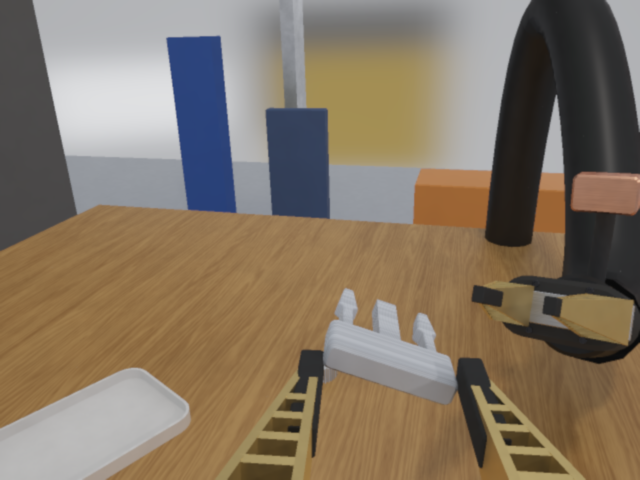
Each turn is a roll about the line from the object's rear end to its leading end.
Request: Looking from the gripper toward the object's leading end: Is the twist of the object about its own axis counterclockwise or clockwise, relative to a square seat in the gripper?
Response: Clockwise
